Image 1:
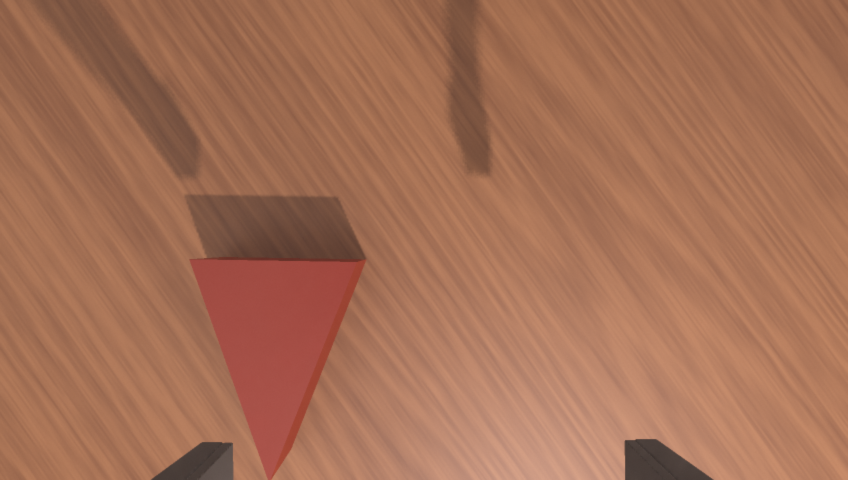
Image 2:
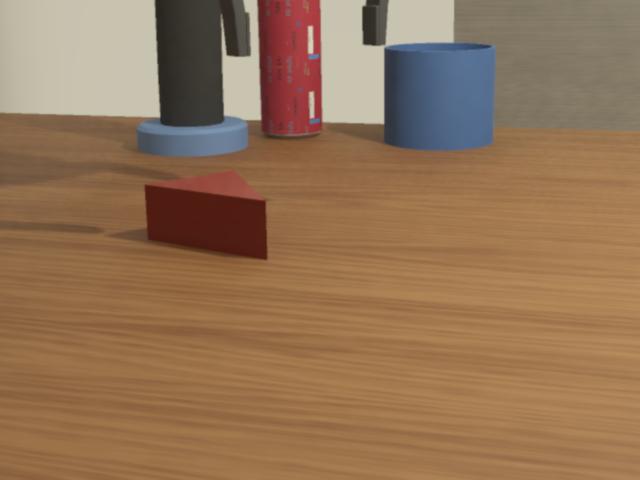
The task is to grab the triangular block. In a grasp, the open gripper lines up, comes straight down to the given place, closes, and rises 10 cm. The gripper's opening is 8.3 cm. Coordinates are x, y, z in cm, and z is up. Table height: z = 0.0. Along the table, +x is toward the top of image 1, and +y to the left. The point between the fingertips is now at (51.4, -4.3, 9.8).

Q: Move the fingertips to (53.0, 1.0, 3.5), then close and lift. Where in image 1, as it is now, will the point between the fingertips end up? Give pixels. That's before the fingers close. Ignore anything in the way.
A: (265, 341)

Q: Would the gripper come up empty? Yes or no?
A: Yes

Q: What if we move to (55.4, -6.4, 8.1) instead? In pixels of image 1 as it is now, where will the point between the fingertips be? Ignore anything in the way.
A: (515, 275)
